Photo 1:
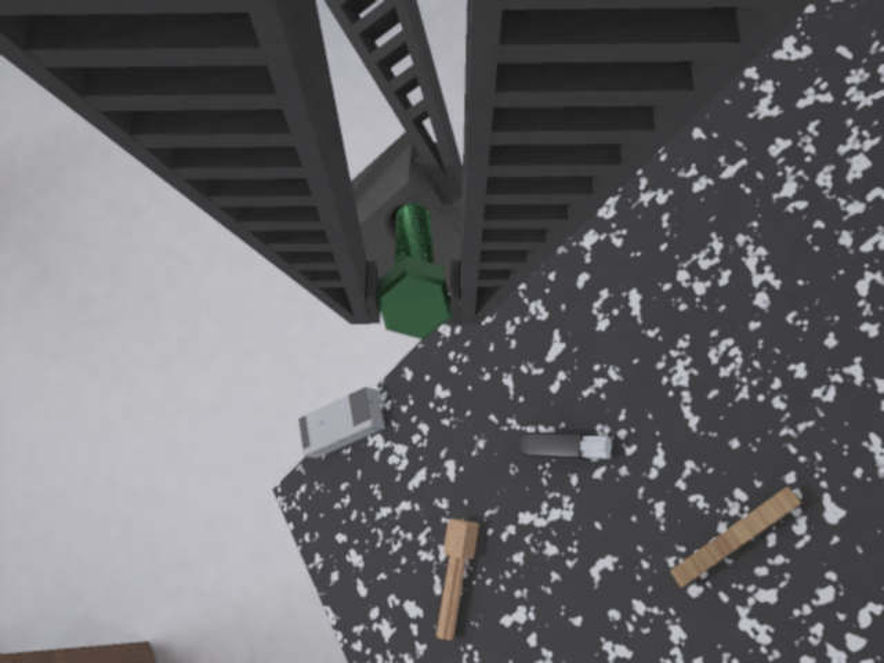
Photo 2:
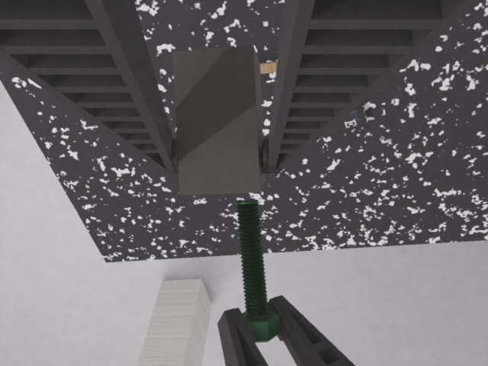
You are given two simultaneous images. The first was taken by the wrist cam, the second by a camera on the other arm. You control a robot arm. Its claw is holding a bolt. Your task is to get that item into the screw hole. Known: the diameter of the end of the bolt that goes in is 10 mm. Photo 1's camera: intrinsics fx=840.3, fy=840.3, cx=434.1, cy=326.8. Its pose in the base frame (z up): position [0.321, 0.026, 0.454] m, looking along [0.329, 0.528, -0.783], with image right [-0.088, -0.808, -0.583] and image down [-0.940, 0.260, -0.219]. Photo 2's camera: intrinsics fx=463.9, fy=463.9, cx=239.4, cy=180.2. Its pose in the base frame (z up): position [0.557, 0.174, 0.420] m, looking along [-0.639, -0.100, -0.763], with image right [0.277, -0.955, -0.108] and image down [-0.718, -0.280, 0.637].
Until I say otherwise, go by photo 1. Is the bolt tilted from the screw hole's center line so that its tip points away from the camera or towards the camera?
Away
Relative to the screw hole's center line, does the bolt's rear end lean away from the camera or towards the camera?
Towards
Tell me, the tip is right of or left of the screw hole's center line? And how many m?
Right, 0.002 m
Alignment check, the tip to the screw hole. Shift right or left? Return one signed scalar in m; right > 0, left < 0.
-0.002
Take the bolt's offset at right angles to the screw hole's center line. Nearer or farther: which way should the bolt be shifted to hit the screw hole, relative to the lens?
Farther
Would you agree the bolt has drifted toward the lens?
Yes
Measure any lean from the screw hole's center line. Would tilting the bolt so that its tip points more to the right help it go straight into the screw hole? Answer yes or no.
yes
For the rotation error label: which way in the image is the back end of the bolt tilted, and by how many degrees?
Right, 2°
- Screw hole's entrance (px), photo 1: (407, 223)
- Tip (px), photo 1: (413, 219)
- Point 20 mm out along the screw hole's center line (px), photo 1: (403, 251)
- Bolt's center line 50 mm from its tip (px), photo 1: (414, 293)
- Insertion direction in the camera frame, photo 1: [0.01, -0.48, 0.88]
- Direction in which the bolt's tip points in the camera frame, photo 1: [-0.03, -0.46, 0.89]
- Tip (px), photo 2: (247, 200)
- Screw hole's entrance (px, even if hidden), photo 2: (238, 191)
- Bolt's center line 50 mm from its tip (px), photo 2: (257, 318)
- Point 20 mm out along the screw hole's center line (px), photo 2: (240, 239)
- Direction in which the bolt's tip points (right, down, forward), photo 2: [-0.09, -0.99, -0.06]
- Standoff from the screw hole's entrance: 0.004 m
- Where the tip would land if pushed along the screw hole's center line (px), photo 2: (246, 191)
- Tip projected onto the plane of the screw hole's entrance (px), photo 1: (414, 214)
